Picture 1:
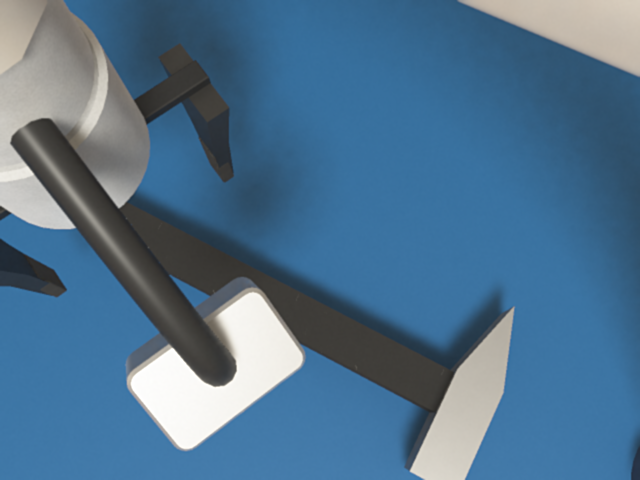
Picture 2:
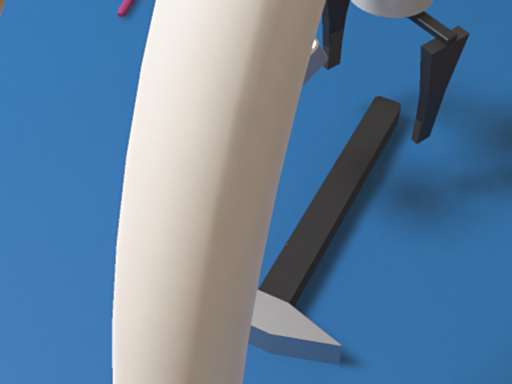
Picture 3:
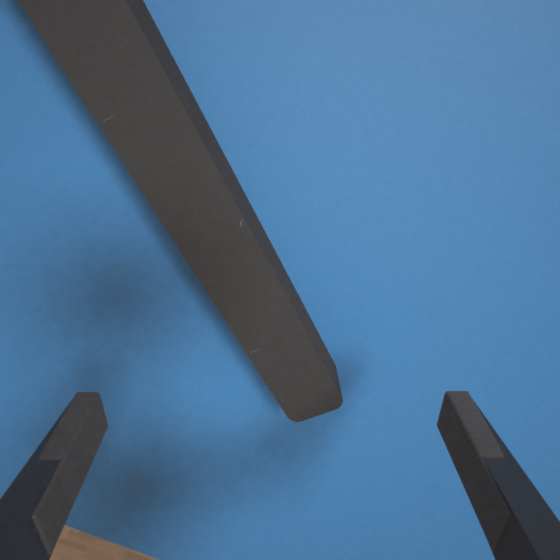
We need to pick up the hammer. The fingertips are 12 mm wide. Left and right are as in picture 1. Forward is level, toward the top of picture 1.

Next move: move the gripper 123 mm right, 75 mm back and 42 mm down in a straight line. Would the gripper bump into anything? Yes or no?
No
